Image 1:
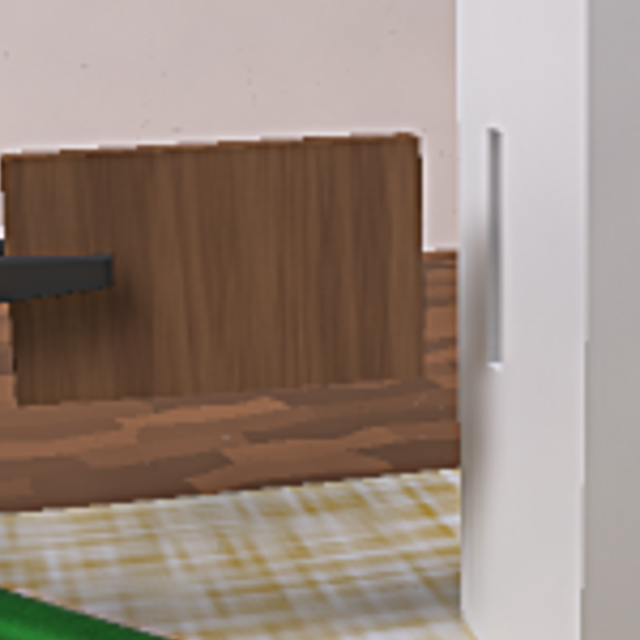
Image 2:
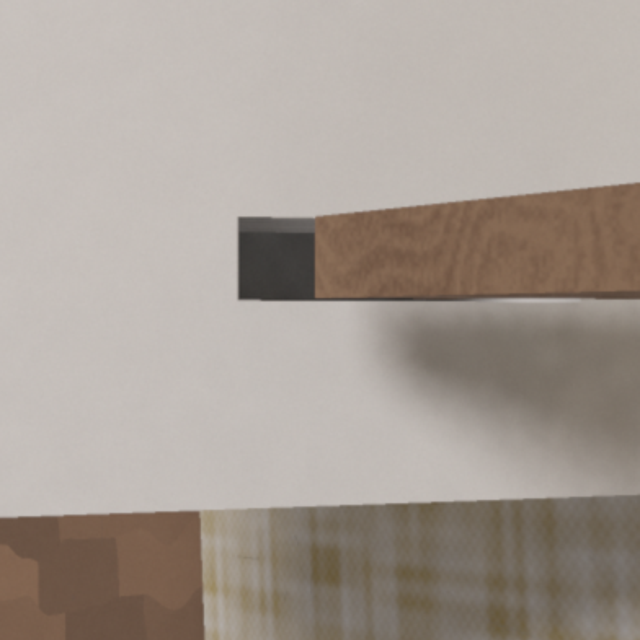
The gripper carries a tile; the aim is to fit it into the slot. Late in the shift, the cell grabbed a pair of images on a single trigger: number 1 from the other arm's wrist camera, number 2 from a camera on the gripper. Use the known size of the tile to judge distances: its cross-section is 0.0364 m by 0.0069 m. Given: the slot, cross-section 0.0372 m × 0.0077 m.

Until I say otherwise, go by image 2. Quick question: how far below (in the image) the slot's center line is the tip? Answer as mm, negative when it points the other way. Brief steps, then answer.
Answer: Tip at (496, 259), slot at (414, 260)
Gap along the axis ≈ 11.9 mm
Pushed straight in, it lands at (414, 263)
Its miss has a component of 3.1 px toward the bottom of the picture
Scale that way ≈ 10.64 px/mm
Offset = 3.1 / 10.64 = 0.3 mm
=> +0.3

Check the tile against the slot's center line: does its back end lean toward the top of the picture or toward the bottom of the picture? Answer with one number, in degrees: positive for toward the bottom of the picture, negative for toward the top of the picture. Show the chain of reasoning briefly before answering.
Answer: Tip at (496, 259)
10 mm back along its center line: (576, 255)
If it were straight, that would be at (575, 255)
The difference has a component of 0.0 px toward the bottom of the picture
At about 12.22 px/mm, that's 0.0 / 12.22 = 0.0 mm
Its back end leans asin(0.0 / 10) = 0° that way
=> 0

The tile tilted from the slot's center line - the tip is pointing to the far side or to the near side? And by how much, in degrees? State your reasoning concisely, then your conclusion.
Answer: Tip at (496, 259)
10 mm back along its center line: (576, 255)
If it were straight, that would be at (575, 255)
The difference has a component of 0.7 px to the far side
At about 10.23 px/mm, that's 0.7 / 10.23 = 0.1 mm
Its back end leans asin(0.1 / 10) = 1° that way, so its tip points to the near side
=> Near side, 1 deg

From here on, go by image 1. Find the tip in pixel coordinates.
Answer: (418, 255)

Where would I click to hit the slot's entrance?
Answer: (495, 251)

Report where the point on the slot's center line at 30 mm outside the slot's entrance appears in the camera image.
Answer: (300, 261)

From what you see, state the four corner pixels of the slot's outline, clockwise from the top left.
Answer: (487, 127), (501, 132), (502, 375), (488, 363)

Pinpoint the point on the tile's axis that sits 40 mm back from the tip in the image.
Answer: (152, 271)

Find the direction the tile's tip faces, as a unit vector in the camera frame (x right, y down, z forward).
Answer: [0.97, -0.06, 0.22]

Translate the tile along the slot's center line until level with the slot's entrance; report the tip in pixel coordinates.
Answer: (494, 250)

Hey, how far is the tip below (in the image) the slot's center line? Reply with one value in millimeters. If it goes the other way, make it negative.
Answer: 0.0
